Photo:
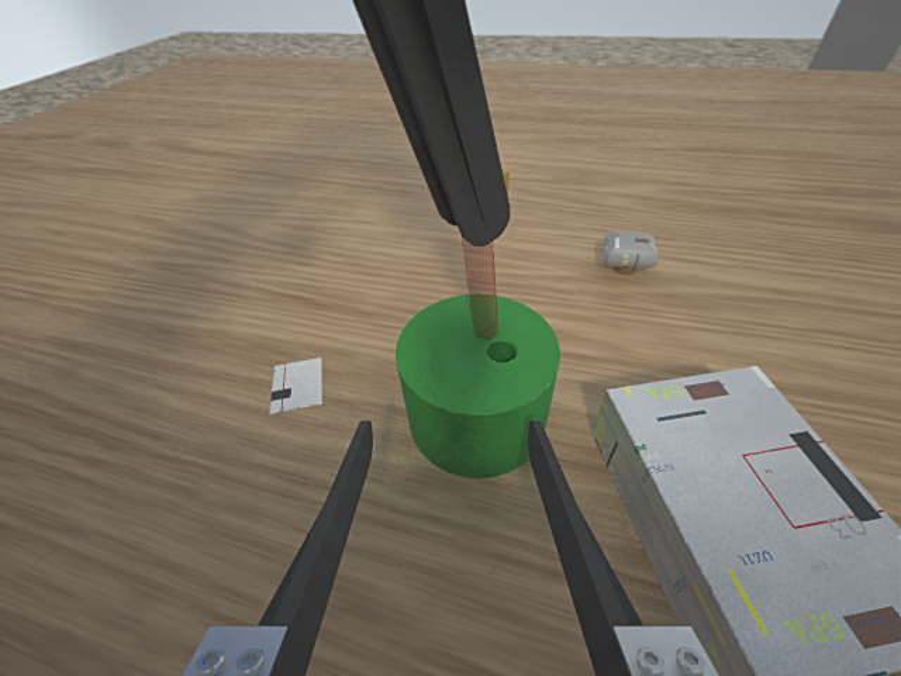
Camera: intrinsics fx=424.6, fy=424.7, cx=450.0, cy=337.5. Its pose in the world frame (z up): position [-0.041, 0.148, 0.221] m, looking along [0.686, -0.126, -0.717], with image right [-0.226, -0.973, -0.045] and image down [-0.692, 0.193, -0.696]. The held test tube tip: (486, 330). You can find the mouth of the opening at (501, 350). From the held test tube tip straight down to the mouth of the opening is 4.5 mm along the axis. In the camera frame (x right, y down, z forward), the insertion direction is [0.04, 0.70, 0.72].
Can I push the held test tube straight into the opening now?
No. Swing the held test tube's upper end 4° right and 8° to the far side, pivoting on its leading end. Move the held test tube 8.1 mm right and 9.1 mm to the near side. Then slide it straight in.
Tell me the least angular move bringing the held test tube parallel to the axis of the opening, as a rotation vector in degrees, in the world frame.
[6, 6, 0]
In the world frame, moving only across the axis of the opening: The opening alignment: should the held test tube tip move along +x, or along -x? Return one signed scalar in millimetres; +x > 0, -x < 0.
-11.2
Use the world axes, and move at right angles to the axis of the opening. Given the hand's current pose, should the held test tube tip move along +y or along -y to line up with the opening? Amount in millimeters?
-y, 4.8 mm
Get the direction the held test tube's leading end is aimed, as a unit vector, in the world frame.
[0.10, -0.11, -0.99]
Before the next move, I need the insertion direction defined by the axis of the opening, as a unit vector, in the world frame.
[0.00, 0.00, -1.00]
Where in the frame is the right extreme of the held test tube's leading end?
(497, 330)
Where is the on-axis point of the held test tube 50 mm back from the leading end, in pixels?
(479, 257)
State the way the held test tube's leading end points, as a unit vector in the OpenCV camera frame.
[0.13, 0.60, 0.79]
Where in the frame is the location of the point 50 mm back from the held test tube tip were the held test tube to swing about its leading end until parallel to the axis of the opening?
(488, 248)
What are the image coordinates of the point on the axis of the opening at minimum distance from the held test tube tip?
(501, 344)
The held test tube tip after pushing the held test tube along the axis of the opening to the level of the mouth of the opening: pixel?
(486, 336)
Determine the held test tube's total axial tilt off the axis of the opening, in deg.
9°
